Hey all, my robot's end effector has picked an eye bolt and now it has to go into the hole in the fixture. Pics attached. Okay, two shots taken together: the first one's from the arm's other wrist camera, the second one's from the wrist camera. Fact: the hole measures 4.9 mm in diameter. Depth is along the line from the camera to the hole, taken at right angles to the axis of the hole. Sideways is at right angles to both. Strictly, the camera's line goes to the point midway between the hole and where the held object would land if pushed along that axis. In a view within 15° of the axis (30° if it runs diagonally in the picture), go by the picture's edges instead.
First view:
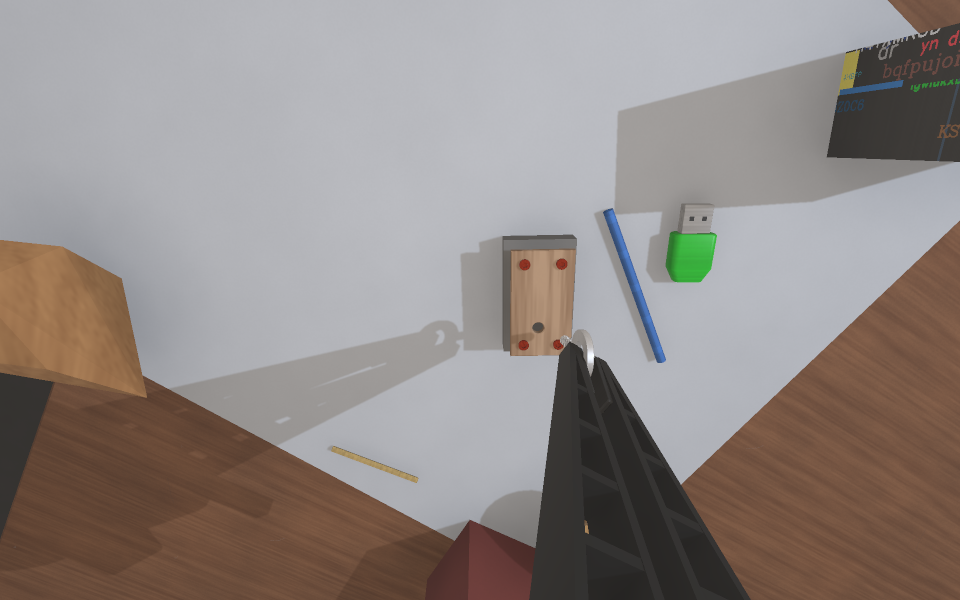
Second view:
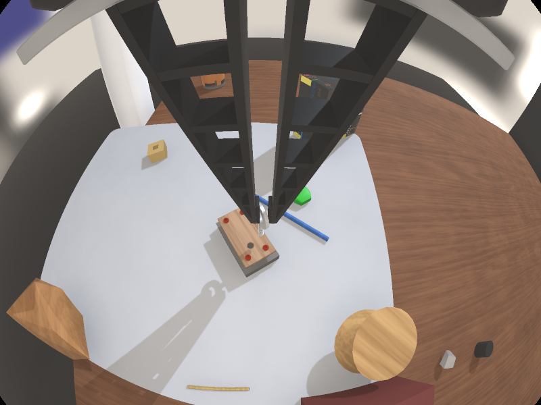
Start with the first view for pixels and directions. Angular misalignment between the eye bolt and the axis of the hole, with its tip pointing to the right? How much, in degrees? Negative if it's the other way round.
-9
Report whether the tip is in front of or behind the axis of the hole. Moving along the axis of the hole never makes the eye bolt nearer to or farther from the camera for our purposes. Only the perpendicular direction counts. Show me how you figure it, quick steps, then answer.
The first view: tip at (564, 339), hole at (538, 328)
The second view: tip at (260, 234), hole at (250, 245)
Let g be the gap along the axis, d the offset away from the first view's camera, and s the offset to the right in the first view
s ≈ 8.2 mm
In the first view it looks 7.5 mm out along the axis: 0.41 g + 0.91 d - 0.05 s = 7.5
In the second view it looks 6.7 mm out along the axis: 0.35 g - 0.7 d + 0.63 s = 6.7
Solving: g = 11.4 mm, d = 3.5 mm
Answer: behind
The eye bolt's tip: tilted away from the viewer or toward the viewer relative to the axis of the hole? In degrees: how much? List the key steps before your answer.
Tip at (564, 339)
20 mm back along its center line: (581, 354)
If it were straight, that would be at (575, 363)
The difference has a component of 5.2 px toward the viewer
At about 2.53 px/mm, that's 5.2 / 2.53 = 2.1 mm
Its back end leans asin(2.1 / 20) = 6° that way, so its tip points away from the viewer
Answer: away, 6°
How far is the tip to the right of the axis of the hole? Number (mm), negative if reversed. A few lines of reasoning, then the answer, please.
Tip at (564, 339), hole at (538, 328)
Gap along the axis ≈ 11.5 mm
Pushed straight in, it lands at (559, 328)
Its miss has a component of 19.8 px to the right
Scale that way ≈ 2.41 px/mm
Offset = 19.8 / 2.41 = 8.2 mm
Answer: +8.2
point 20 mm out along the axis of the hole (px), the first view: (545, 348)
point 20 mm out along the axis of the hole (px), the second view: (248, 234)
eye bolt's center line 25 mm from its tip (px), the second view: (260, 210)
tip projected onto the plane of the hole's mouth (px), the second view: (261, 240)
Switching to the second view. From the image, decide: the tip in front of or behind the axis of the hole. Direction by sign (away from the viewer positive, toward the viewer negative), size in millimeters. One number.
+3.5
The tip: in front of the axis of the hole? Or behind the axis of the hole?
behind
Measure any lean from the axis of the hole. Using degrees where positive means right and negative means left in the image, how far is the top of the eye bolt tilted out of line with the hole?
2°
